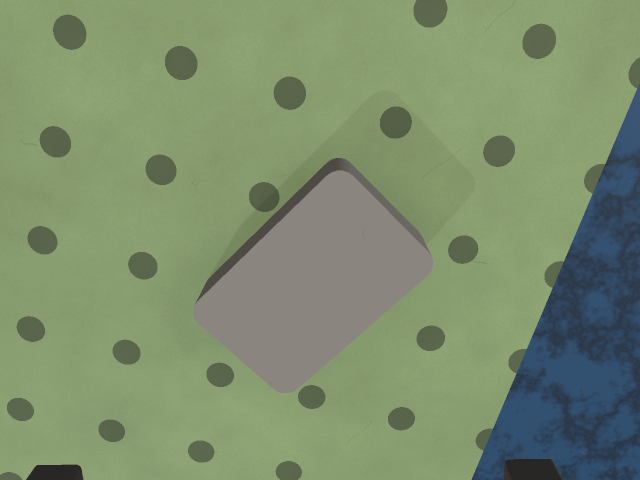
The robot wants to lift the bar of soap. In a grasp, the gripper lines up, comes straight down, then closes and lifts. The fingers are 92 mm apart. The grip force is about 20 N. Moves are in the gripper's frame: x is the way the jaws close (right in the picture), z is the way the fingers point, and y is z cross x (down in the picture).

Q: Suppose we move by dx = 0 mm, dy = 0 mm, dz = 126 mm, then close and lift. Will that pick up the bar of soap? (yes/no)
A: yes

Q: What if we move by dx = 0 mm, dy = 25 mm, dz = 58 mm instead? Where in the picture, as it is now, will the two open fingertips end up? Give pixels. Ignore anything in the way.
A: (164, 417) and (448, 413)

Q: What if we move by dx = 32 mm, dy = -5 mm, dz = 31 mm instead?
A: (246, 378) and (595, 373)
